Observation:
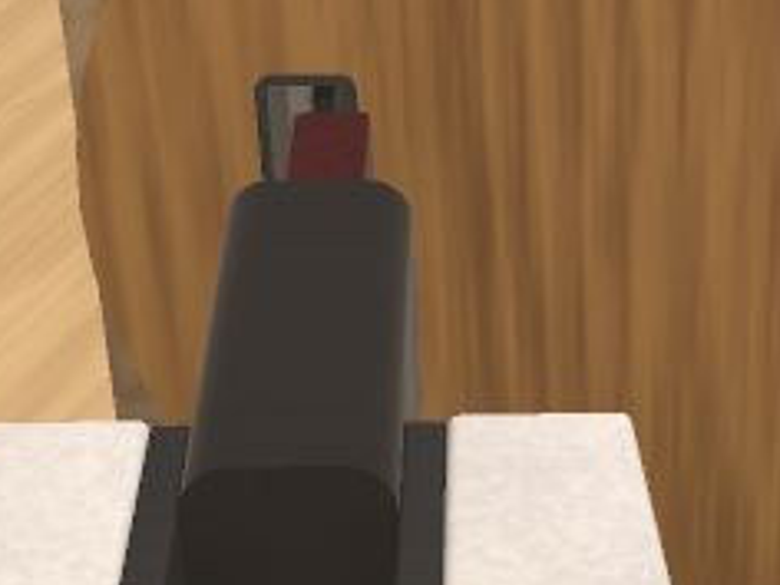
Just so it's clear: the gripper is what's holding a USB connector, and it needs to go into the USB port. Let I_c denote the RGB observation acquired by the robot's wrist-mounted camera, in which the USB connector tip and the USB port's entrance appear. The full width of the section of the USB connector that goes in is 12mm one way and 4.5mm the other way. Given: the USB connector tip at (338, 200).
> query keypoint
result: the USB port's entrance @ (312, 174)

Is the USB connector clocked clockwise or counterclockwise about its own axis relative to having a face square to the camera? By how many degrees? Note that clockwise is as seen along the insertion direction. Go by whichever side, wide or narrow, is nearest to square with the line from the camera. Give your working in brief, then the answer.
Across its leading end, its midline runs from (300, 201) to (375, 200)
Square to the camera, that would run from (300, 196) to (375, 205)
So it's rolled about 9° counterclockwise
Answer: counterclockwise, 9°
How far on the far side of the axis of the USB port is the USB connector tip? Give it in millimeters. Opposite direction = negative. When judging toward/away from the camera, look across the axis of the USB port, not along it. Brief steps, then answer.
Leading end at (338, 200), USB port at (312, 174)
Gap along the axis ≈ 4.9 mm
Pushed straight in, it lands at (342, 162)
Its miss has a component of 15.9 px to the near side
Scale that way ≈ 14.29 px/mm
Offset = 15.9 / 14.29 = 1.1 mm
Answer: -1.1
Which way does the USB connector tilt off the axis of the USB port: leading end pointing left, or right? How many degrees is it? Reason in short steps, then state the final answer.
Leading end at (338, 200)
30 mm back along its center line: (309, 484)
If it were straight, that would be at (309, 484)
The difference has a component of 0.8 px right
At about 19.84 px/mm, that's 0.8 / 19.84 = 0.0 mm
Its back end leans asin(0.0 / 30) = 0° that way
Answer: 0°
